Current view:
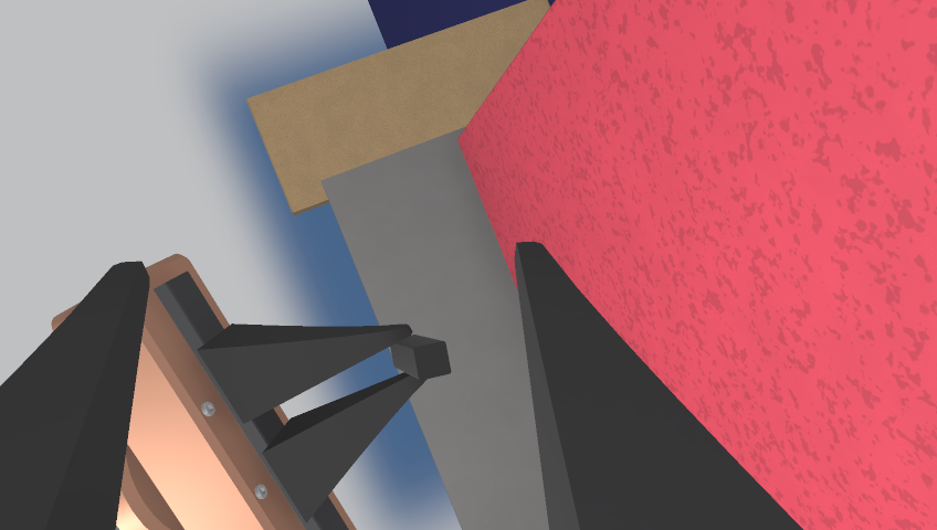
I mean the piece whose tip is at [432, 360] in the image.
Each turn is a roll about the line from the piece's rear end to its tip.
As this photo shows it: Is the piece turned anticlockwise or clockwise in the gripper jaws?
clockwise
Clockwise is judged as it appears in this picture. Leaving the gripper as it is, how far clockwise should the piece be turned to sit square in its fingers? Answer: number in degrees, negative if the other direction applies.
-20
